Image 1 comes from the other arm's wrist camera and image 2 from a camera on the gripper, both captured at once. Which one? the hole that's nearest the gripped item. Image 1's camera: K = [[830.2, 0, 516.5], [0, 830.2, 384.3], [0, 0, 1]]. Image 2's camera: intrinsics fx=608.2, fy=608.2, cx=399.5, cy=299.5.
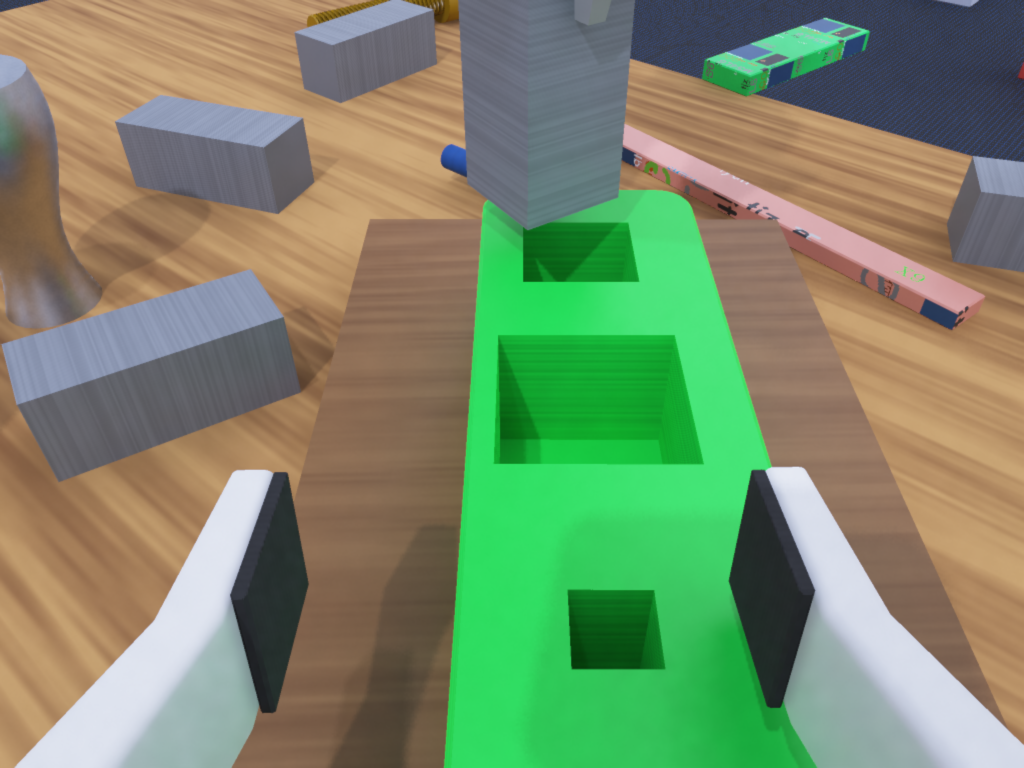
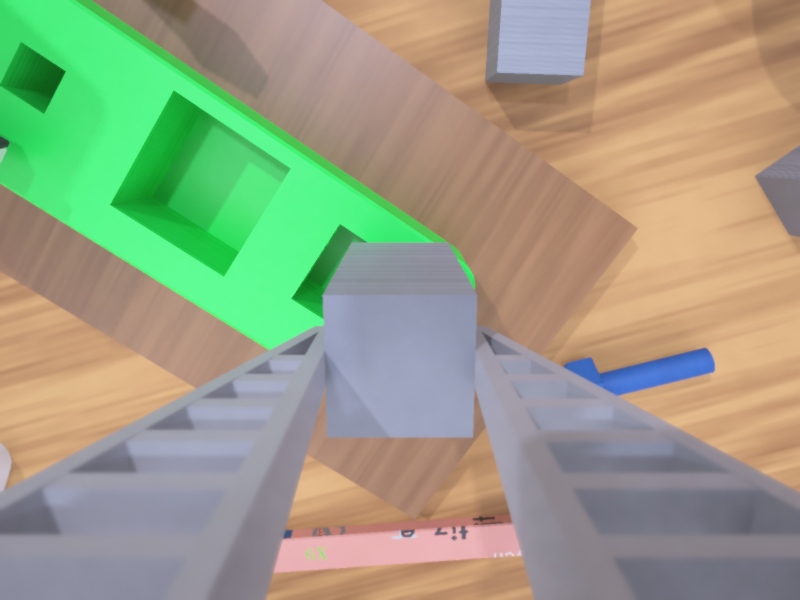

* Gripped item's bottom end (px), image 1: (541, 190)
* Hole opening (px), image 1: (578, 250)
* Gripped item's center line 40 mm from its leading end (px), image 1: (544, 29)
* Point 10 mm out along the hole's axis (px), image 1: (580, 216)
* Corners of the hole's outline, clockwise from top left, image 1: (523, 222), (628, 222), (639, 282), (523, 282)
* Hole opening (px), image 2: (353, 286)
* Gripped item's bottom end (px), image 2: (399, 289)
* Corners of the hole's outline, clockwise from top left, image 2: (339, 223), (416, 274), (366, 346), (291, 298)
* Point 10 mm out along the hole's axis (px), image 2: (351, 294)
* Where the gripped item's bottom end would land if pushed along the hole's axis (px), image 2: (399, 281)
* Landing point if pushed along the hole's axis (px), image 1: (541, 228)
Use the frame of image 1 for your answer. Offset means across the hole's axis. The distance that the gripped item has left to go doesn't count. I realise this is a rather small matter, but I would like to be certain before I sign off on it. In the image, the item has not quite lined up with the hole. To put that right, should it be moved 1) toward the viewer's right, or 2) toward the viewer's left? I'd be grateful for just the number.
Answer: 1
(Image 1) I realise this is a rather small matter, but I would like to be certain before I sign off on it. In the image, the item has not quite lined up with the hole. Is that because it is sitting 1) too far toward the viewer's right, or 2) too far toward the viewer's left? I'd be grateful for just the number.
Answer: 2
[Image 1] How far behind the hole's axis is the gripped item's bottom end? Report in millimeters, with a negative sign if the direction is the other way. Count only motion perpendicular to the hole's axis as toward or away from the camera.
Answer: 11
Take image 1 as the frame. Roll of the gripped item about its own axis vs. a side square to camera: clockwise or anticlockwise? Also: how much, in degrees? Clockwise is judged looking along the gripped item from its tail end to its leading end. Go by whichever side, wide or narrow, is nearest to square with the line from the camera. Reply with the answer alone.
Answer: Anticlockwise, 35°
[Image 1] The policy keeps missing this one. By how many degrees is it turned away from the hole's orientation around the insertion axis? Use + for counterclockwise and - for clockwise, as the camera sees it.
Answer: 34°
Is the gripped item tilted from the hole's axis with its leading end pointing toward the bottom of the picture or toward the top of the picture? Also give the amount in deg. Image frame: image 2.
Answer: 0°
